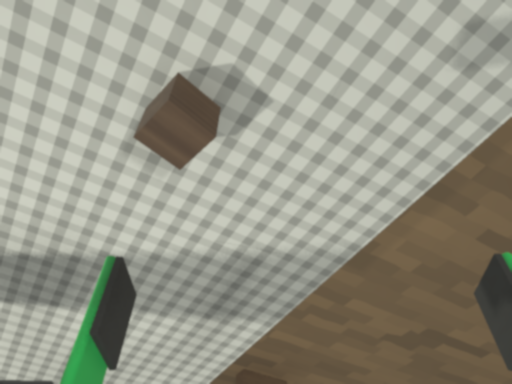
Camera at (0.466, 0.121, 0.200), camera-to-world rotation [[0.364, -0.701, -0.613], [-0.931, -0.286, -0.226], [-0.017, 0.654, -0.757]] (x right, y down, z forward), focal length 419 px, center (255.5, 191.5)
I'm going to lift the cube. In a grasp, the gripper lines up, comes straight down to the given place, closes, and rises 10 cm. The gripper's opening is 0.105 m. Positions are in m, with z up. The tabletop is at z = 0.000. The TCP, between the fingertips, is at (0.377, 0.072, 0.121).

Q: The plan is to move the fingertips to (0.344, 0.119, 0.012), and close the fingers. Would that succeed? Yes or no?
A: Yes

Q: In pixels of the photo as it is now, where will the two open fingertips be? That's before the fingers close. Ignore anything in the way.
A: (80, 122) and (281, 118)

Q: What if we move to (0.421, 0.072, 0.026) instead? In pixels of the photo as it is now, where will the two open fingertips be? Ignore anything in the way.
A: (206, 27) and (465, 20)
